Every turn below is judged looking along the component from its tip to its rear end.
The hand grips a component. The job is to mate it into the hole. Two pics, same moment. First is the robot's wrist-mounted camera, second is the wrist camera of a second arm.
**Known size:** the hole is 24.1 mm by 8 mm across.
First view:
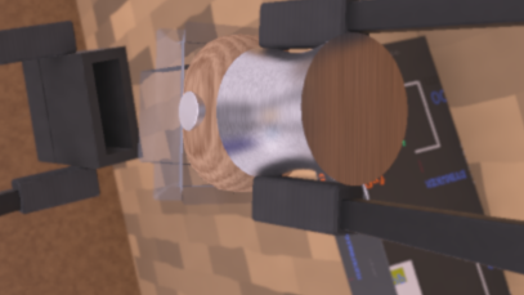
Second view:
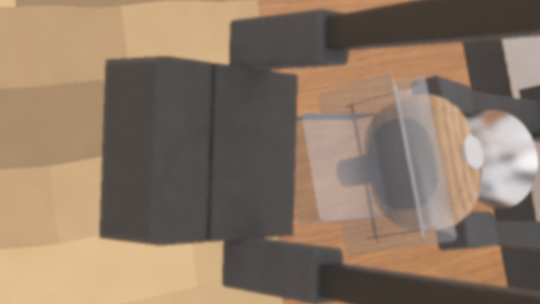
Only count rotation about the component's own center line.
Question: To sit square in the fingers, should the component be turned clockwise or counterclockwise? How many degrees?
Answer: 0.2° counterclockwise
